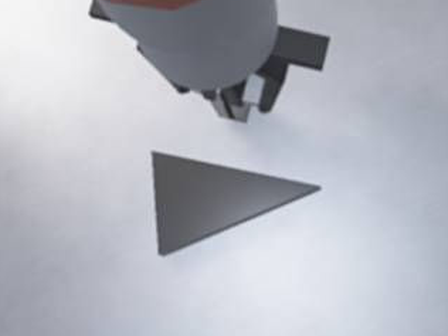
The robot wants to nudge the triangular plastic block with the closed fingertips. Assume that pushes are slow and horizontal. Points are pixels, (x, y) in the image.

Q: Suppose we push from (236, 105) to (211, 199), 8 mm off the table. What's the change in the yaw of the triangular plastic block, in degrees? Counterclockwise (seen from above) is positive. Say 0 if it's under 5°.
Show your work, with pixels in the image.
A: In the image, it goes mostly down.
The center of mass is at (212, 198).
The push's line passes through the center of mass.
Pushing down, through the center of mass, slides it with almost no turn.
Answer: 0
